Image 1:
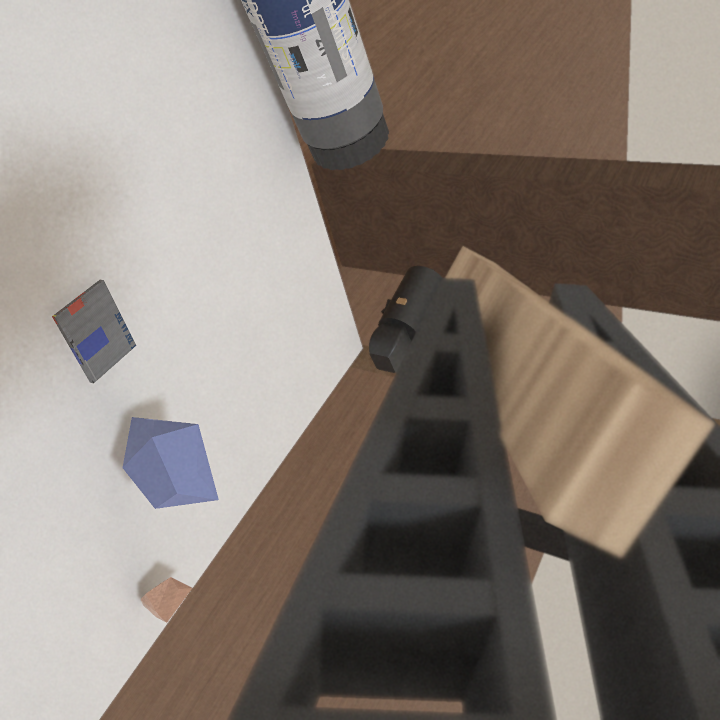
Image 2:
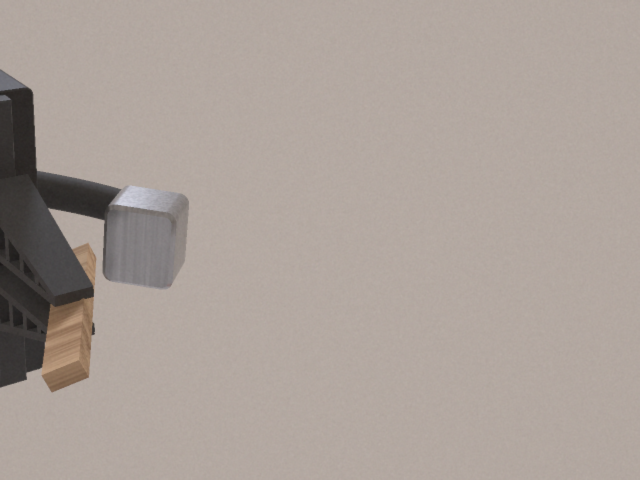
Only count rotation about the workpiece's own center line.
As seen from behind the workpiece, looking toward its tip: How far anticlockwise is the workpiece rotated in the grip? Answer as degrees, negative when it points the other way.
-24
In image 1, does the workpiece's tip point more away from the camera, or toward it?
away
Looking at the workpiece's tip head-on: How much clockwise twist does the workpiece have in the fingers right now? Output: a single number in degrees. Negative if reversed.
-24
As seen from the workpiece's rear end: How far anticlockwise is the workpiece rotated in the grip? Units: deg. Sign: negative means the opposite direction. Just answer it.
-24
